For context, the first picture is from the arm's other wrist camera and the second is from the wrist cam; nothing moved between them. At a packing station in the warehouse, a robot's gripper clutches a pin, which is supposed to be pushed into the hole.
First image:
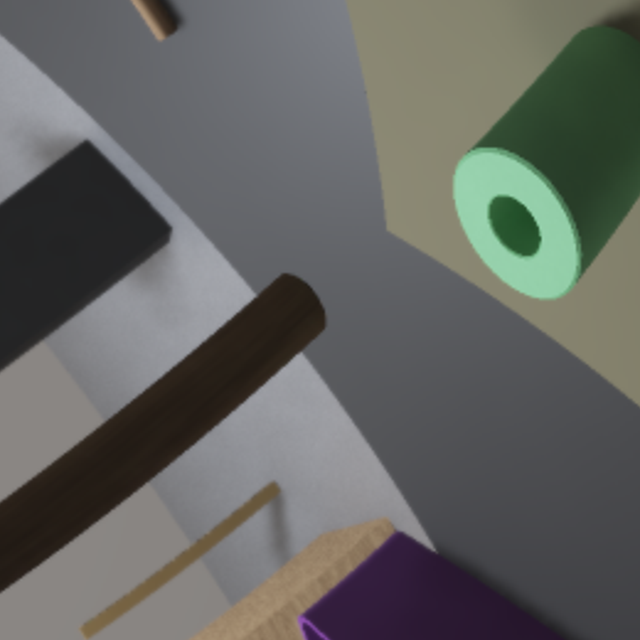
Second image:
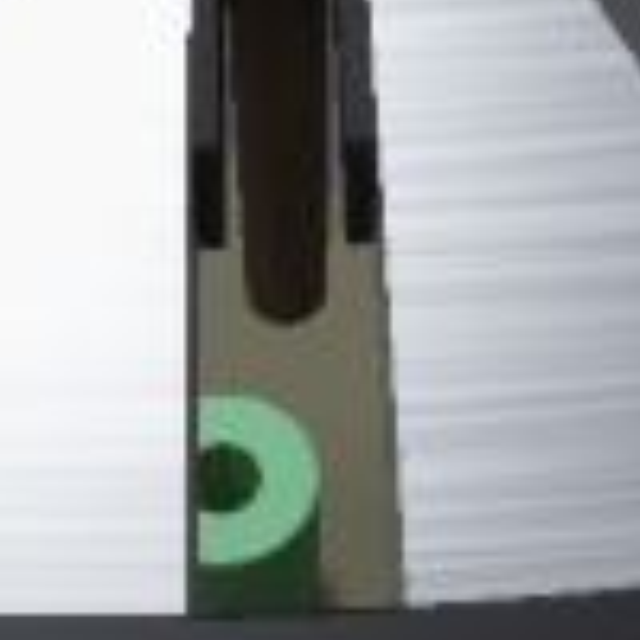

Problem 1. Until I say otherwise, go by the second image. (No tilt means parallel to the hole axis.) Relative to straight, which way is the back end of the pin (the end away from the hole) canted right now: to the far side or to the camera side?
Camera side

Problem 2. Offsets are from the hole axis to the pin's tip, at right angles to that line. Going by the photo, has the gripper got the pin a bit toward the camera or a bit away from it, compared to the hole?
A bit away from the camera, 7.2 mm.

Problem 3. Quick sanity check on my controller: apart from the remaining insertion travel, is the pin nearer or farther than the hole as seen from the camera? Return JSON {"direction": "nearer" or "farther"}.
{"direction": "farther"}

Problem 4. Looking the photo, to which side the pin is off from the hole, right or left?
Right
